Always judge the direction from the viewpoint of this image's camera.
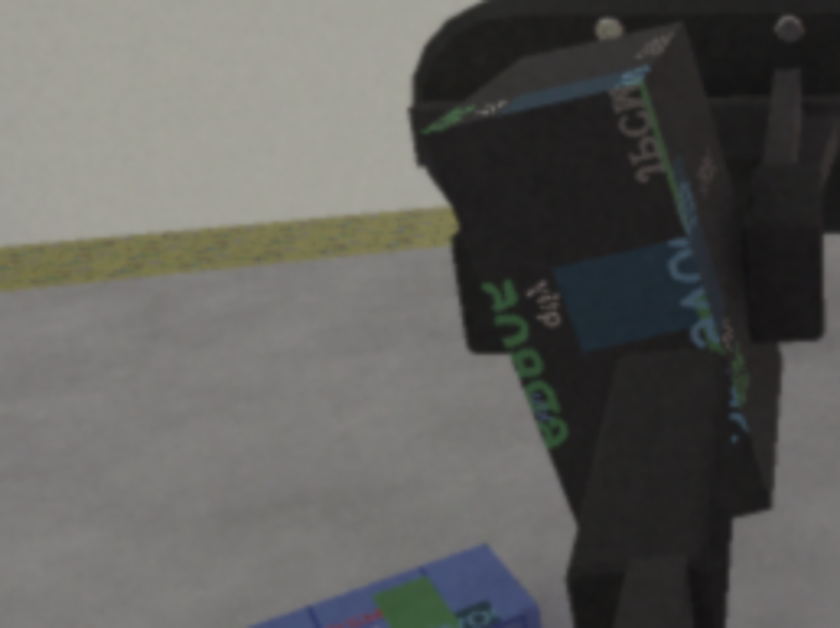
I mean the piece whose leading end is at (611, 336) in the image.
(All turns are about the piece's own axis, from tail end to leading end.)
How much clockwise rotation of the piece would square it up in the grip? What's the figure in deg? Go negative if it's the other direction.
12
